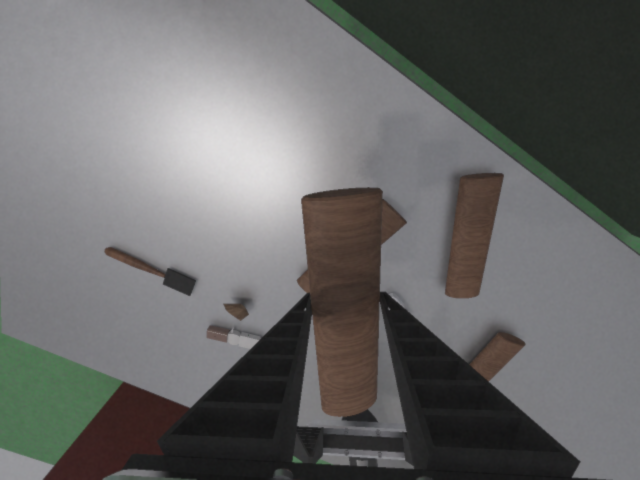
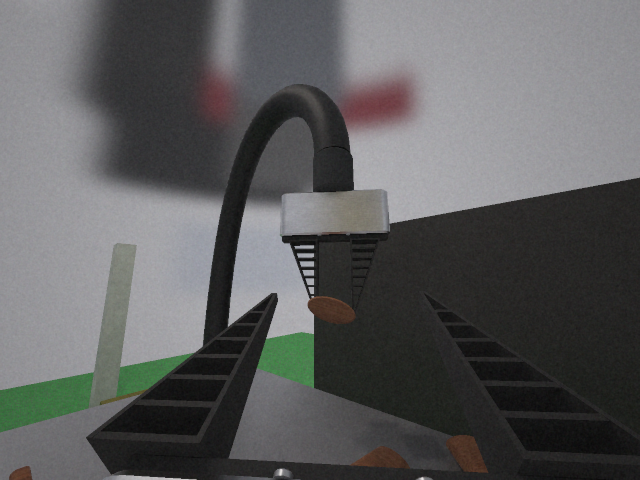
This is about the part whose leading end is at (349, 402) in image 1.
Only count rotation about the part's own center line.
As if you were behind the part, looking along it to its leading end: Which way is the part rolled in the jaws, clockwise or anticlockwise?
Anticlockwise
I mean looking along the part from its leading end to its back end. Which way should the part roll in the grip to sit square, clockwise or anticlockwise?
Anticlockwise
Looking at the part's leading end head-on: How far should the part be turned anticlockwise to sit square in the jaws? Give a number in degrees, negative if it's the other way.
17
